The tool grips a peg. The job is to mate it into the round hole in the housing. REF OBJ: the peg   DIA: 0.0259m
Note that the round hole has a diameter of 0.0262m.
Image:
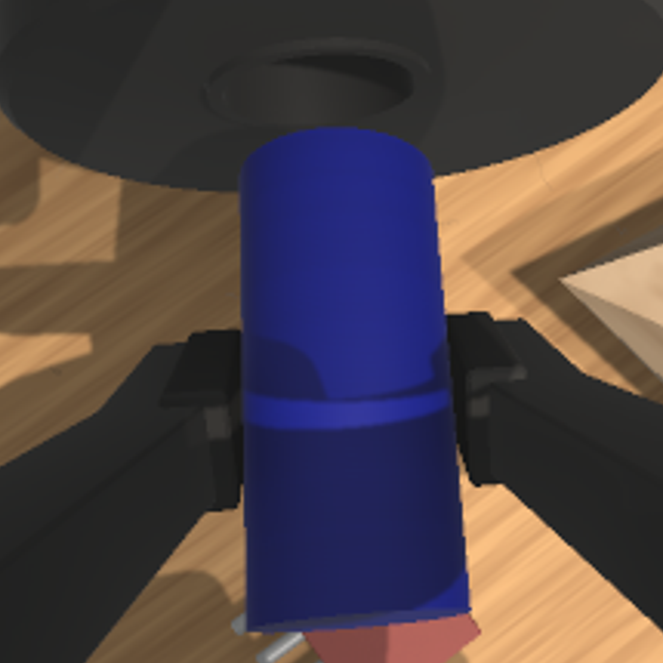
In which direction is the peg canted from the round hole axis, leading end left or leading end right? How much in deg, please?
right, 4 deg

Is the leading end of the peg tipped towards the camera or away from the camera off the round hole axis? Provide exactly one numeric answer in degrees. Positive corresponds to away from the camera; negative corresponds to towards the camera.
15

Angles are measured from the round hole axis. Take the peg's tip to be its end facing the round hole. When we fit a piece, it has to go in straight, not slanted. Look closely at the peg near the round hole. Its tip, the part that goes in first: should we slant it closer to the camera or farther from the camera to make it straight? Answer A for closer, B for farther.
A

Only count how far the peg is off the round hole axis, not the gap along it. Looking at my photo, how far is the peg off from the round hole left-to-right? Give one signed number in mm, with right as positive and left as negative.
+0.8 mm

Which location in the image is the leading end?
[337, 181]

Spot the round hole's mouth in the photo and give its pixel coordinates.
[321, 93]

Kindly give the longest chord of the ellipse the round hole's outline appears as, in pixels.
195 px

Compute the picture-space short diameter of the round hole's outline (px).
69 px

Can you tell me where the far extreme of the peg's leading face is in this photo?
[341, 226]

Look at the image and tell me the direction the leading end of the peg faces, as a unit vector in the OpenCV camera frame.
[-0.09, -0.95, 0.31]

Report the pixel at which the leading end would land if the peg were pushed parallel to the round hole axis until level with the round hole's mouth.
[326, 91]
